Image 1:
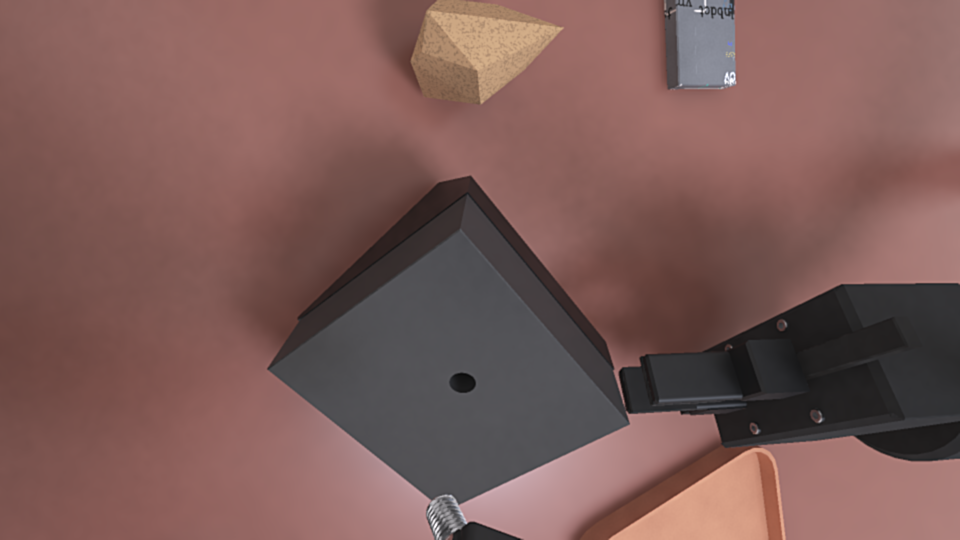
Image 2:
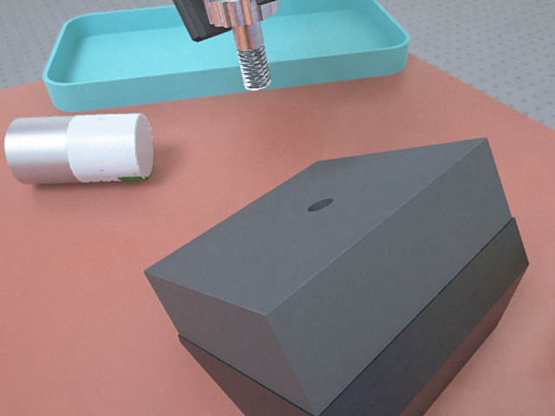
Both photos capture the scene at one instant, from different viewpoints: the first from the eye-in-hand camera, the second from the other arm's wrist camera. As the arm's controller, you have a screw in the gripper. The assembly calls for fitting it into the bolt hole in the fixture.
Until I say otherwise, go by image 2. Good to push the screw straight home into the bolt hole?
No. Swing the screw's back end 11.9° to the left and 25.6° away from the viewer, pivoting on its tip. Shift the screw 3 mm to the right and 2 mm toward the viewer. Then guide it straight in.
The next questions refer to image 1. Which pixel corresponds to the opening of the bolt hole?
[462, 383]
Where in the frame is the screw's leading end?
[441, 508]
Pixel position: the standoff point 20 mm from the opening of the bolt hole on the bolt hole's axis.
[456, 433]
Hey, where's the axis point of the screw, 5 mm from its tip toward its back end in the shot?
[447, 523]
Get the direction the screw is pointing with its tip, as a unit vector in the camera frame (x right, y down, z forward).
[-0.37, -0.22, 0.90]
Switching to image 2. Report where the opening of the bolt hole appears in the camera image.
[320, 204]
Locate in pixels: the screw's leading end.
[257, 84]
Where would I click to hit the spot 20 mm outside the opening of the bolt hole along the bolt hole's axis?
[294, 145]
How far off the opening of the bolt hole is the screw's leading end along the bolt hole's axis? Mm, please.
40 mm
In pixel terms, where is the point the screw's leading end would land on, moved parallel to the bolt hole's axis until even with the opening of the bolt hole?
[311, 206]
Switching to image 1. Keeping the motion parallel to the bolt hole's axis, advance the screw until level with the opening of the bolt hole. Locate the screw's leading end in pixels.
[456, 389]
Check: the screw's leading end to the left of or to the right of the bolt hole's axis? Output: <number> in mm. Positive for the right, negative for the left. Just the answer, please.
-2
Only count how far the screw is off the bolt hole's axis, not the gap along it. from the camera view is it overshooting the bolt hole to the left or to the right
to the left
